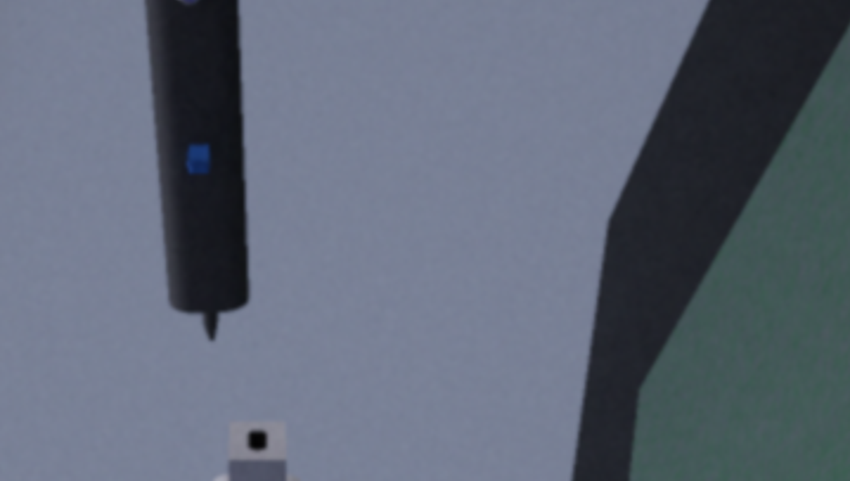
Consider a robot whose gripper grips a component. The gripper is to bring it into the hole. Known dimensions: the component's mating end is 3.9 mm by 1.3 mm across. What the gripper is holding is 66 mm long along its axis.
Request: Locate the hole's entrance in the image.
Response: [257, 440]
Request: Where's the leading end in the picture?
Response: [211, 335]
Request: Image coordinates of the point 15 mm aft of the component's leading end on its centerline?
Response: [202, 175]
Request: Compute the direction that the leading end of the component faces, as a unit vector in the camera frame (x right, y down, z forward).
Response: [0.03, 0.80, 0.60]
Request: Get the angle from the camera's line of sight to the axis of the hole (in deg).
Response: 64
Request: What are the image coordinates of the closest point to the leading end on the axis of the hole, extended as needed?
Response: [257, 335]
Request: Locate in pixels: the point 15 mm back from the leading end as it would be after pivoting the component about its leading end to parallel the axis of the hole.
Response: [209, 159]
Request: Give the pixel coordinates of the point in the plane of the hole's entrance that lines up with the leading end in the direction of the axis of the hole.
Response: [213, 440]
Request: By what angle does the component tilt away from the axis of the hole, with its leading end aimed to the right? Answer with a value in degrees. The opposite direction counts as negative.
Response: 2
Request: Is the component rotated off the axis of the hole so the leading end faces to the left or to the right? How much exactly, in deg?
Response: 2° right
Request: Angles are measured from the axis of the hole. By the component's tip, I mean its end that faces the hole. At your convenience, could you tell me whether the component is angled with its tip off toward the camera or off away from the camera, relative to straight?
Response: Away
